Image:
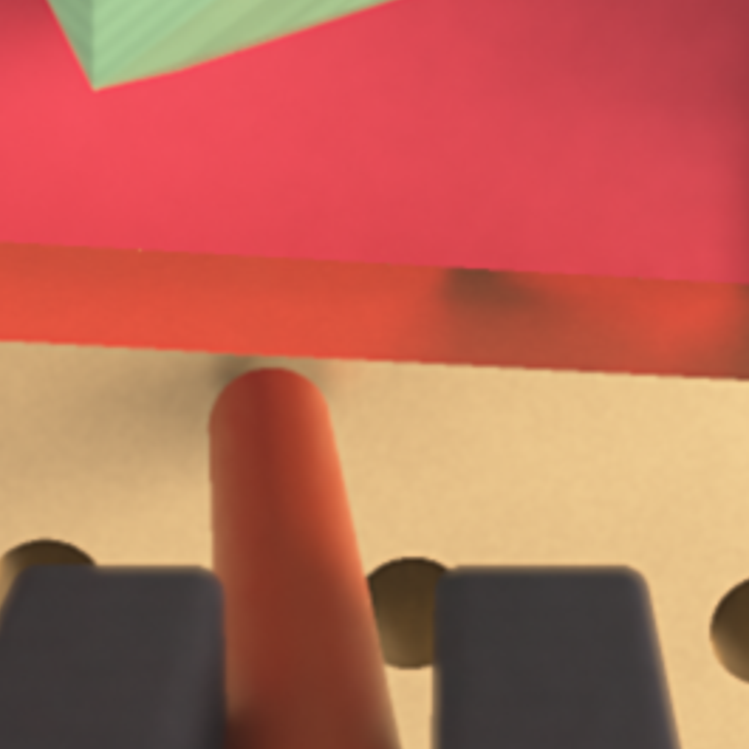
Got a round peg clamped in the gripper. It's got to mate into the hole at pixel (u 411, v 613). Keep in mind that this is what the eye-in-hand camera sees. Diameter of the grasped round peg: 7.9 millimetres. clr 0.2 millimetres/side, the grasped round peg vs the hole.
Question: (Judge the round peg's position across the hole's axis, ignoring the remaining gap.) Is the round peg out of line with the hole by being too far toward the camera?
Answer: Yes
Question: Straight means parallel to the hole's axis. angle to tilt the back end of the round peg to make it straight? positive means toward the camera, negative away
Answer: -2°
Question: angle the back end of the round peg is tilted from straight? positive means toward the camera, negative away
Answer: +2°
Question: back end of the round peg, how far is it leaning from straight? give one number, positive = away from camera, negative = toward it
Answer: -2°
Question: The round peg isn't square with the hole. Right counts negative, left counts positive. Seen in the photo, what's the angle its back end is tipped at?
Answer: -5°
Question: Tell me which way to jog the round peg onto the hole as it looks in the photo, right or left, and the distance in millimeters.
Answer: Right, 10 millimeters
